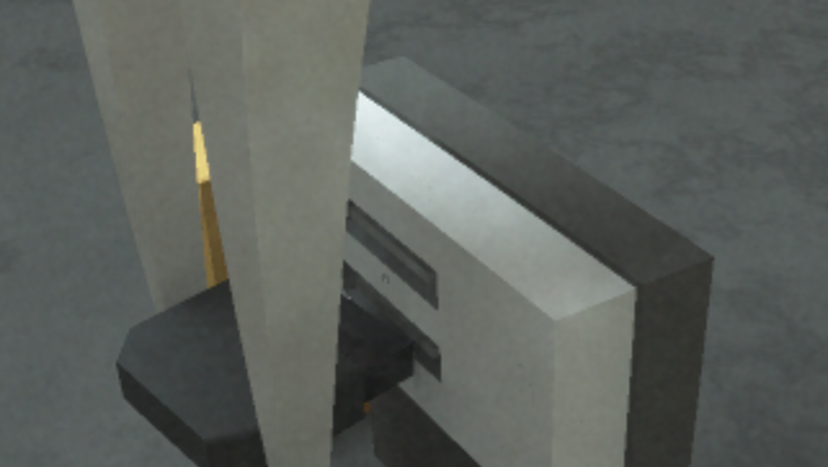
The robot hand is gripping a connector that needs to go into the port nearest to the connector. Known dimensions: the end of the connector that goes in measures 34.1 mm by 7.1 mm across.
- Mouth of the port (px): (388, 317)
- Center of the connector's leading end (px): (351, 315)
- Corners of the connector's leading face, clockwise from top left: (293, 259), (414, 342), (414, 374), (295, 291)
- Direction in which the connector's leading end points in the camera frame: [0.69, -0.48, 0.55]
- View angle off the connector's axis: 61 degrees
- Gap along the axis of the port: 5 mm
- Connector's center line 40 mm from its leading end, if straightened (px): (145, 397)
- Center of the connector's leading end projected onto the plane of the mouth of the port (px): (375, 306)
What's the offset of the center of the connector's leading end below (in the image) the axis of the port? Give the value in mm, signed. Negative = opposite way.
-3
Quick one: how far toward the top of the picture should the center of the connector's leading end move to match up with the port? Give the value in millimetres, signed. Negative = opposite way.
-3
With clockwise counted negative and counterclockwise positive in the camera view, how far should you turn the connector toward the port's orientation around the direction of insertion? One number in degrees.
+2°
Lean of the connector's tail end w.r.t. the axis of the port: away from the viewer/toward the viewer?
Toward
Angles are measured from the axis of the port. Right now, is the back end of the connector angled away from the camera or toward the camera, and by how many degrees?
Toward the camera, 8 degrees
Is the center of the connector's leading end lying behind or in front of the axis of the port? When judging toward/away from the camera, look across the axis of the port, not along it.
Behind
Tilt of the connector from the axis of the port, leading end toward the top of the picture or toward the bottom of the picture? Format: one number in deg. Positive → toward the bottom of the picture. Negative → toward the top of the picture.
-6
